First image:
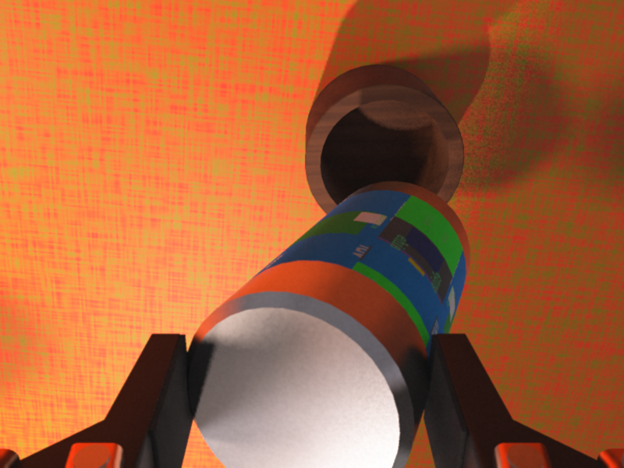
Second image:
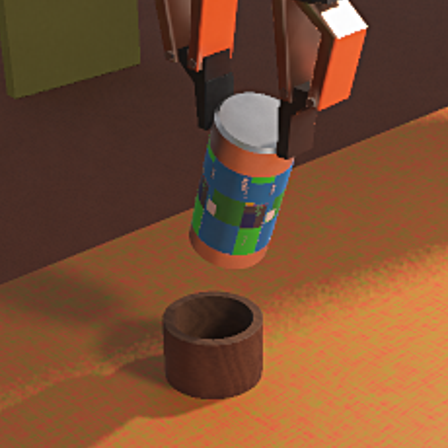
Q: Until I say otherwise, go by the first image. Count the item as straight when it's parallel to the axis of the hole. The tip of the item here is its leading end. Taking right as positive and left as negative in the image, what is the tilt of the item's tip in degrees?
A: 16.7°

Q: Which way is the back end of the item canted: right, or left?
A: It's canted left.

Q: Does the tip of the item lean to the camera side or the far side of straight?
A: It leans to the far side, by 13.0°.

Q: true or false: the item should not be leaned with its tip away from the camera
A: true

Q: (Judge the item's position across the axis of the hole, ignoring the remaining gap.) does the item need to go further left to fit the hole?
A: no

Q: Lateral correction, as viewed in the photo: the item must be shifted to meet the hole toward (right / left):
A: Right

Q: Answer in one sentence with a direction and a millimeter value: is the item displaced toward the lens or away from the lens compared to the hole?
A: It is displaced 11.4 mm away from the lens.

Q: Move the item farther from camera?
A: No

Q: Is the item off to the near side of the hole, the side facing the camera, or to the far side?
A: far
